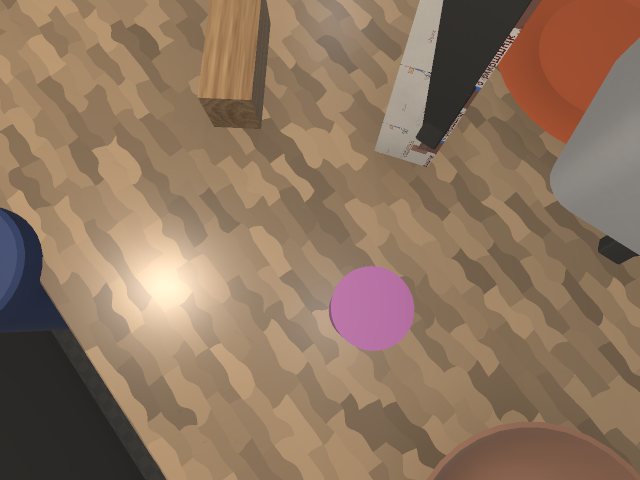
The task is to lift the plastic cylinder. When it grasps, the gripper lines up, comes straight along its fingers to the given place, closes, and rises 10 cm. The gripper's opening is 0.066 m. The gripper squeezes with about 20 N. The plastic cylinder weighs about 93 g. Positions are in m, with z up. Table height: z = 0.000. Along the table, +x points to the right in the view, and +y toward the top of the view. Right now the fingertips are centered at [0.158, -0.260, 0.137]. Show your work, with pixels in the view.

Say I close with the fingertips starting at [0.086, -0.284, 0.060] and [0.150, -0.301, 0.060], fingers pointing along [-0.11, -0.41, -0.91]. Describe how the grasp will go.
Open fingertips: [319, 279] and [439, 311]
Their height above the table: 0.060 m
Way in: clear.
The fingers overlap it by 0.021 m from their tips.
Width at the pads: 0.038 m
Once gripped, the pads press on it about 20° from head-on.
Weight: about 93 g
Center of mass: [364, 309]
The pads can hold that.
Answer: It's held firmly, and lifts cleanly.
